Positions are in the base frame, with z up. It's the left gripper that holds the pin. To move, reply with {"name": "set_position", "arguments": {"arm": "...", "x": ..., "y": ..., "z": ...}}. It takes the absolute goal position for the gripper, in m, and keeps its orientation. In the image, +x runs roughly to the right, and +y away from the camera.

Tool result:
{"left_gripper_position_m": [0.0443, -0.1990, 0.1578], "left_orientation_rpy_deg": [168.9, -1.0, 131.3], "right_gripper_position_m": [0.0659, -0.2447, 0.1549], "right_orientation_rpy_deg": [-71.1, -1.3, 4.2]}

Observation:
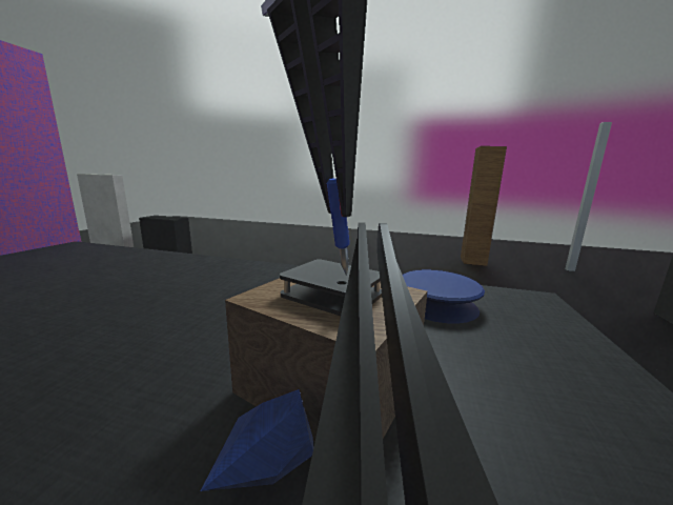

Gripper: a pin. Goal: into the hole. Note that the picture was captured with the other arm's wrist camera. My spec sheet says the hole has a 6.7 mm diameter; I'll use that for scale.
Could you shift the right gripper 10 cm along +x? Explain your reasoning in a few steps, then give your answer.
Now at [0.0659, -0.2447, 0.1549]
Move by [0.1000, 0.0000, 0.0000]
x: 0.0659 + 0.1000 = 0.1659
y: -0.2447 + 0.0000 = -0.2447
z: 0.1549 + 0.0000 = 0.1549
Final answer: {"name": "set_position", "arguments": {"arm": "right", "x": 0.1659, "y": -0.2447, "z": 0.1549}}
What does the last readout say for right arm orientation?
[-71.1, -1.3, 4.2]
